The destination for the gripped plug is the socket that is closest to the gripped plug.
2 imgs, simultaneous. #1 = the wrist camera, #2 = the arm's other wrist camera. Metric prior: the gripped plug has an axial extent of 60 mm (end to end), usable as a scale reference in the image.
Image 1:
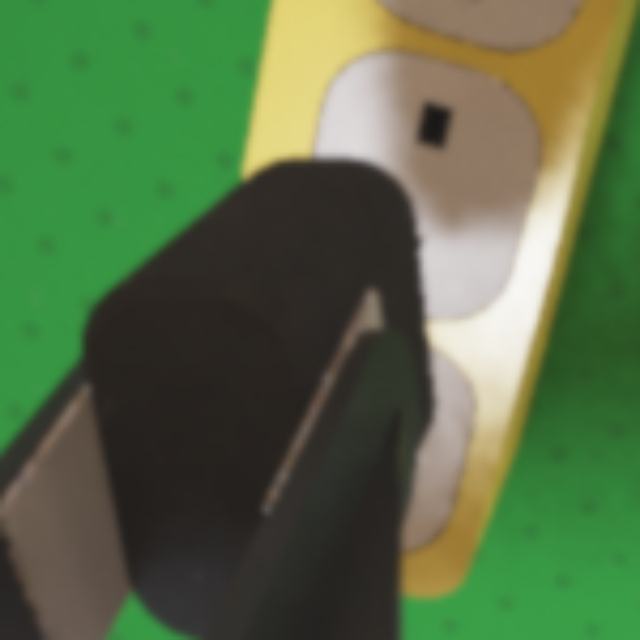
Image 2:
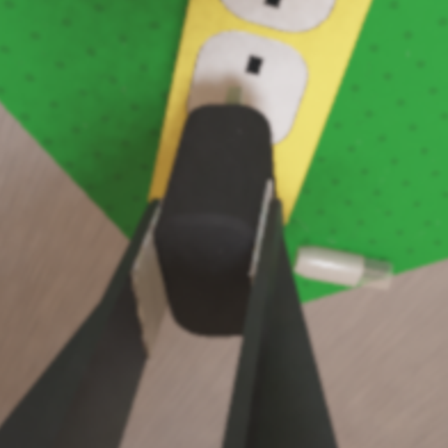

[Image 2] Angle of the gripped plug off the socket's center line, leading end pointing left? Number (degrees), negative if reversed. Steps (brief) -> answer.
Leading end at (240, 125)
50 mm back along its center line: (217, 253)
If it were straight, that would be at (218, 252)
The difference has a component of 1.3 px left
At about 4.3 px/mm, that's 1.3 / 4.3 = 0.3 mm
Its back end leans asin(0.3 / 50) = 0° that way
=> 0
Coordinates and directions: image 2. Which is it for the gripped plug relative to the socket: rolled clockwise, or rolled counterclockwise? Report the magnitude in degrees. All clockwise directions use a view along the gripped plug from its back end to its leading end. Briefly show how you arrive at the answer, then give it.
Across its leading end, its midline runs from (233, 125) to (247, 125)
Matched to the socket, that would run from (233, 124) to (247, 127)
So it's rolled about 18° counterclockwise
=> Counterclockwise, 18°
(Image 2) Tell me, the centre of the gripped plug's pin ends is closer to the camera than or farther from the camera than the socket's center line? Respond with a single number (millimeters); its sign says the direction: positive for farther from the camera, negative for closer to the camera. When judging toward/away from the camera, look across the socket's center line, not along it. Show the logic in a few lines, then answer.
Image 2: leading end at (240, 125), socket at (246, 93)
Image 1: leading end at (379, 261), socket at (419, 190)
Let g be the gap along the axis, d the offset away from image 2's camera, and s the offset to the right in image 2
s ≈ -0.2 mm
In image 2 it looks 9.6 mm out along the axis: 0.58 g + 0.82 d = 9.6
In image 1 it looks 11.3 mm out along the axis: 0.41 g - 0.8 d + 0.44 s = 11.3
Solving: g = 21.3 mm, d = -3.3 mm
=> -3.3
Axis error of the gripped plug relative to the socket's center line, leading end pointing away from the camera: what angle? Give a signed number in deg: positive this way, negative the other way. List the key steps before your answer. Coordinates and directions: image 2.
Leading end at (240, 125)
50 mm back along its center line: (217, 253)
If it were straight, that would be at (218, 252)
The difference has a component of 1.4 px farther from the camera
At about 2.86 px/mm, that's 1.4 / 2.86 = 0.5 mm
Its back end leans asin(0.5 / 50) = 1° that way, so its leading end points closer to the camera
=> -1
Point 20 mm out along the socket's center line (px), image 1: (382, 236)
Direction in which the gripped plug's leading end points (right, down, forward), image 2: [-0.04, -0.64, 0.76]
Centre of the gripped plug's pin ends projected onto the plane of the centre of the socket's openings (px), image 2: (247, 84)
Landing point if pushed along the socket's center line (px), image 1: (418, 210)
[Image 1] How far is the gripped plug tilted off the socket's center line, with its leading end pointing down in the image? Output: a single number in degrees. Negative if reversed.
0
